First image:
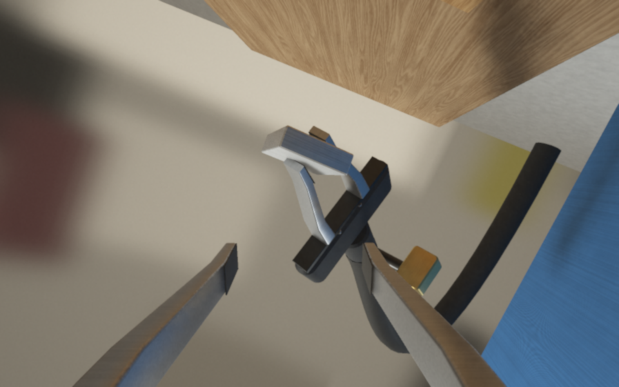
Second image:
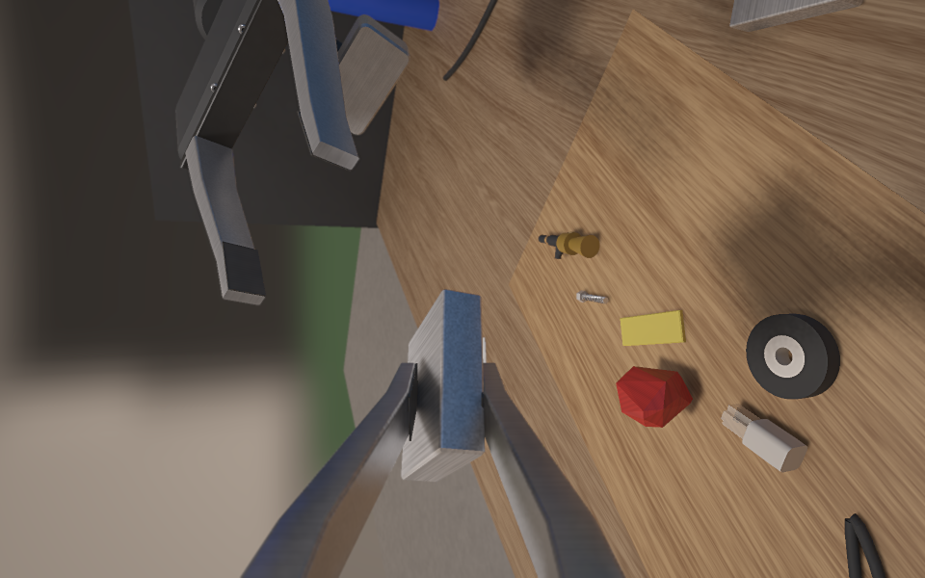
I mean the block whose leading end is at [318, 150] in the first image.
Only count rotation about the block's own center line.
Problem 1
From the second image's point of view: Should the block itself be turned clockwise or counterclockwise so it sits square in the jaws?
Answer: counterclockwise
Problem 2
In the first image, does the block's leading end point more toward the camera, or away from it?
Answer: toward
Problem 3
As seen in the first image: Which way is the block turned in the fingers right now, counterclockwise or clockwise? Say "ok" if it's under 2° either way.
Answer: counterclockwise
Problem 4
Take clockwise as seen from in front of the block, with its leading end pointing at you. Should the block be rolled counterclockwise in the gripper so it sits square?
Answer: no
